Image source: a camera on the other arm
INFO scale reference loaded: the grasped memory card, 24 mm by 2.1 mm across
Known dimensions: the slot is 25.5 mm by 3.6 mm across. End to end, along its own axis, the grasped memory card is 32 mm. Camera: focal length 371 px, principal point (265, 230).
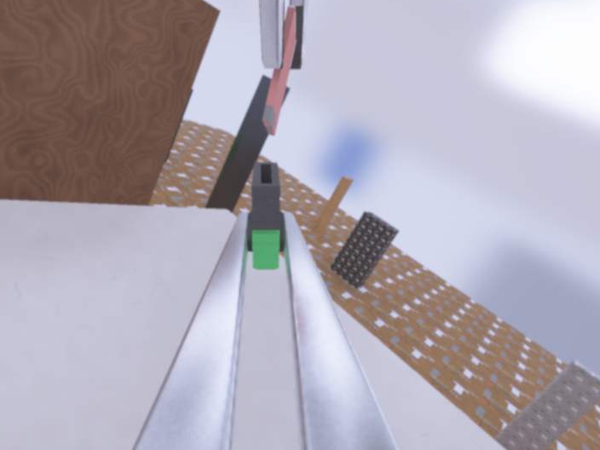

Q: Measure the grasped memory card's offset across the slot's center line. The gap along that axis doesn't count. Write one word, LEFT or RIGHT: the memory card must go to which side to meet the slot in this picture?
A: LEFT
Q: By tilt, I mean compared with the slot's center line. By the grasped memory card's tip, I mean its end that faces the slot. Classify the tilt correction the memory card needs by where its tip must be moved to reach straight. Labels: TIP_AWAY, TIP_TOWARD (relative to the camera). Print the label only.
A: TIP_AWAY
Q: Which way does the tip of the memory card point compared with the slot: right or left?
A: Left
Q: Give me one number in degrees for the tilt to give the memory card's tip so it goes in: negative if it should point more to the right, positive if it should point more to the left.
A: -13°
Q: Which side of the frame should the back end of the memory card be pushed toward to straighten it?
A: Left
